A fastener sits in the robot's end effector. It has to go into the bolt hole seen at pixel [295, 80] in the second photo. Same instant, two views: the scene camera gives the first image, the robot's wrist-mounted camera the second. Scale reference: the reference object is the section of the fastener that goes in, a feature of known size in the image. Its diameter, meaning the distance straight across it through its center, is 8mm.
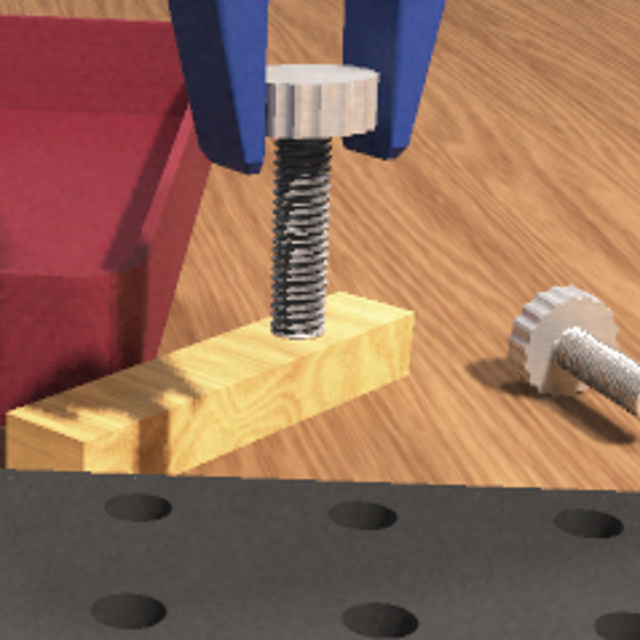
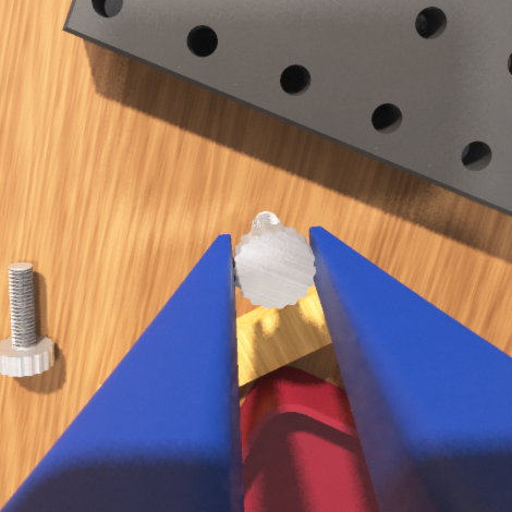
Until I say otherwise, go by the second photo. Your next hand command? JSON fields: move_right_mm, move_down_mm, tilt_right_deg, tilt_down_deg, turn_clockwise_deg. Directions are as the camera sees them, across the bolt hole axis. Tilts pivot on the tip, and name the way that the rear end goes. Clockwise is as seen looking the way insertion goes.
{"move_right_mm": 8.0, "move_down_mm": -38.8, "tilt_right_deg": -1, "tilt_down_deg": -4, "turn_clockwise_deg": 0}
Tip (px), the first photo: (297, 332)
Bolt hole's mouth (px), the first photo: (362, 515)
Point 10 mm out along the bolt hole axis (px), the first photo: (369, 439)
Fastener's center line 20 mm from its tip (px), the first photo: (301, 185)
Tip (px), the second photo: (266, 224)
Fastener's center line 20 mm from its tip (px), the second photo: (270, 249)
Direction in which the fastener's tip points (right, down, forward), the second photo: [0.01, -0.30, 0.95]
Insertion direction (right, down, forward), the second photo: [0.02, -0.23, 0.97]
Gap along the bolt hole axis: 9.8 mm
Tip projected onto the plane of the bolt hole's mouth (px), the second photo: (264, 216)
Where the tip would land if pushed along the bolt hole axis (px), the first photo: (292, 399)
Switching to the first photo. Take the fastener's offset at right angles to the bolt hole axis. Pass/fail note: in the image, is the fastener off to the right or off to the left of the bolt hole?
Off to the left
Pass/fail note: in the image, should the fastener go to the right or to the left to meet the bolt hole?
To the right
